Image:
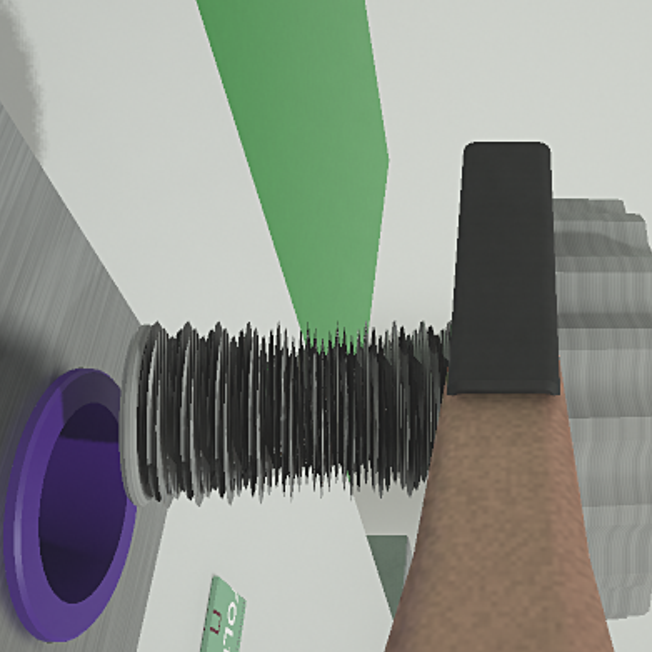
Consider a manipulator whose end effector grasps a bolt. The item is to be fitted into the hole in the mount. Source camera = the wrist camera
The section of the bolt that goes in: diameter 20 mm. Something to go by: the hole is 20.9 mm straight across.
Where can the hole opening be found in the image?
[87, 500]
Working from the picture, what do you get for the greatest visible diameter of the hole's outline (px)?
202
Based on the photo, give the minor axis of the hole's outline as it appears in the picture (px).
86
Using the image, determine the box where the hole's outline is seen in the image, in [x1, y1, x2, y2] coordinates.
[38, 402, 127, 602]
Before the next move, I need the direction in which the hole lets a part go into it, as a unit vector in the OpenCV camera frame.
[-1.00, 0.00, 0.00]
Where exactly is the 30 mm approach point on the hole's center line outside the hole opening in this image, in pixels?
[366, 501]
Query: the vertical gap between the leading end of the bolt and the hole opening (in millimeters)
6
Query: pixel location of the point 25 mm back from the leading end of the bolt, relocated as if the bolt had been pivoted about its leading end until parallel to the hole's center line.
[370, 414]
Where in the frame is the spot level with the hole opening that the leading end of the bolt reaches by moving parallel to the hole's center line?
[85, 414]
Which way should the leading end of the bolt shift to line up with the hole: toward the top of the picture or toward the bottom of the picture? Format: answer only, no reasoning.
down
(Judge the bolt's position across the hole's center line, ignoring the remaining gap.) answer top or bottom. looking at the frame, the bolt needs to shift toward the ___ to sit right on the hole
bottom
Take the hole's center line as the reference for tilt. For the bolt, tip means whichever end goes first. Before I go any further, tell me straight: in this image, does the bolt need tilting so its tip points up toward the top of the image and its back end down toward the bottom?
Yes
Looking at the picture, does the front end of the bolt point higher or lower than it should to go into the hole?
lower
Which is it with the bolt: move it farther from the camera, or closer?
Move it farther from the camera, 2 mm.
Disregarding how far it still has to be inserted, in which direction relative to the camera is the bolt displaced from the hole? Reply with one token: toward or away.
toward
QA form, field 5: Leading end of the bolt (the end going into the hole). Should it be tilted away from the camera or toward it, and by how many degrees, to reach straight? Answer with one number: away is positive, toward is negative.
12°
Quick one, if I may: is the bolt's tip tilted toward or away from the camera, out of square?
Toward
